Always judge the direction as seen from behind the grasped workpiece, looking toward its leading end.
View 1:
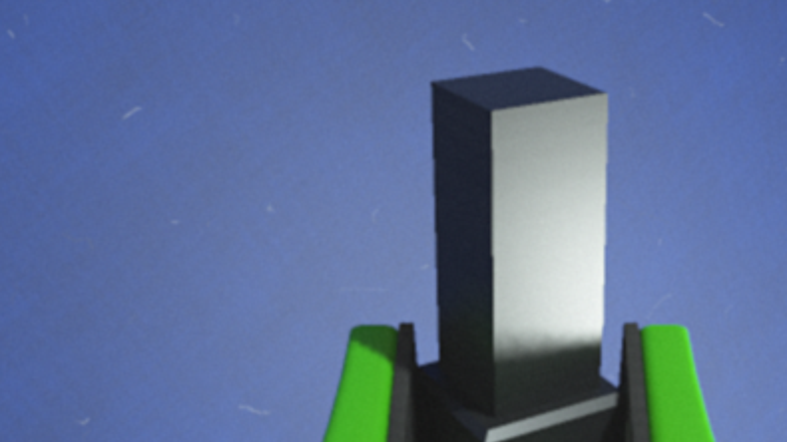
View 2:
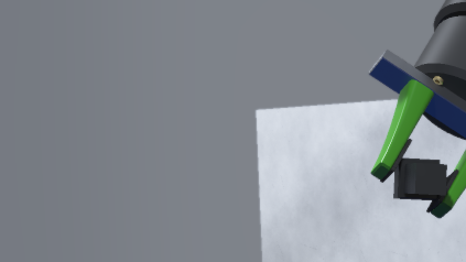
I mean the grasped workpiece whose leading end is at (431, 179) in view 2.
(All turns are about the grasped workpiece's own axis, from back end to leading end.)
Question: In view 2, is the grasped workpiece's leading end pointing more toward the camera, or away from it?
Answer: toward
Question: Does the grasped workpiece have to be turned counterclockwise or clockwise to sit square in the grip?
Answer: counterclockwise
